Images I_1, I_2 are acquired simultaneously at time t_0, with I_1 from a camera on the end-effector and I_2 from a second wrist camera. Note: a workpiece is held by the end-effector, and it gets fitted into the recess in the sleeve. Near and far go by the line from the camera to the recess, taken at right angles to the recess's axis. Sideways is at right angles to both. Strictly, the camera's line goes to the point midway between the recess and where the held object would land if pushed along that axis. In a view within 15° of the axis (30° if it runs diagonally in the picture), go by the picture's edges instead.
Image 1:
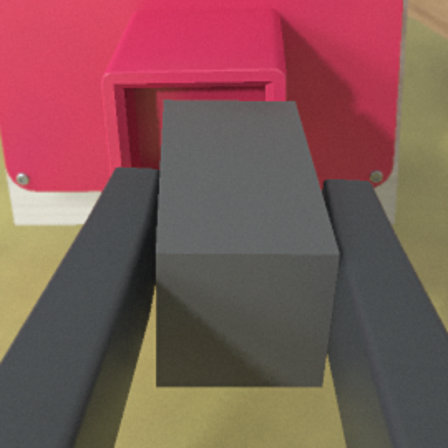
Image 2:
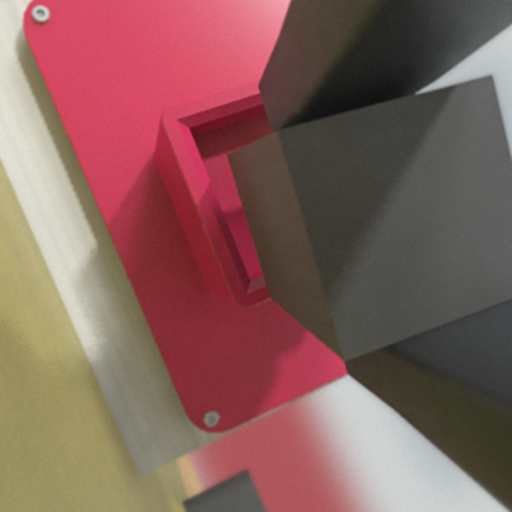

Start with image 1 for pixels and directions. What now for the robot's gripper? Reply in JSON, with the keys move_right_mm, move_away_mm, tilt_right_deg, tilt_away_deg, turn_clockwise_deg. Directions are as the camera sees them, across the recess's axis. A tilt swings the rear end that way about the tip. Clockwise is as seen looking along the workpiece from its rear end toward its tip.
{"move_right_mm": -7.2, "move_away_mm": 2.0, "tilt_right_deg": -5, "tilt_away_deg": -2, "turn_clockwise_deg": -4}
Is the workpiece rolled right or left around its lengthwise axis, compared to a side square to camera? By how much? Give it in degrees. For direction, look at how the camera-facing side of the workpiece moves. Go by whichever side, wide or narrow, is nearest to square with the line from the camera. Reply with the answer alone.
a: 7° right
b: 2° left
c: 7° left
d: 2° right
a
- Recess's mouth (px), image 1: (196, 153)
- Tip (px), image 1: (226, 156)
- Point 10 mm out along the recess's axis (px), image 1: (193, 174)
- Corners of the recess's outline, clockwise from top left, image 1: (122, 91), (265, 89), (267, 212), (133, 212)
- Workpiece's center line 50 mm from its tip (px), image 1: (241, 307)
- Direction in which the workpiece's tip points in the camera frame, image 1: [-0.02, -0.42, 0.91]
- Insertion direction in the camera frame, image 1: [0.07, -0.38, 0.92]
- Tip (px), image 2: (318, 206)
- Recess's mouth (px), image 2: (296, 176)
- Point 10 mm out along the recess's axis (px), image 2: (308, 170)
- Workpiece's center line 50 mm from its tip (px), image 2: (408, 214)
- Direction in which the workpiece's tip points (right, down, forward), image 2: [-0.31, -0.08, 0.95]
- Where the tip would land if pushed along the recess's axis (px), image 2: (313, 208)
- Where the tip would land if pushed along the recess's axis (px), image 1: (227, 149)
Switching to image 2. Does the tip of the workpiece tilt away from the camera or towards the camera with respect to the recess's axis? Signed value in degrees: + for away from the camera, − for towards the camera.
3
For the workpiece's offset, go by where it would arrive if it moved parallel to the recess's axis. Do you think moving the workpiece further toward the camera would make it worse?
No
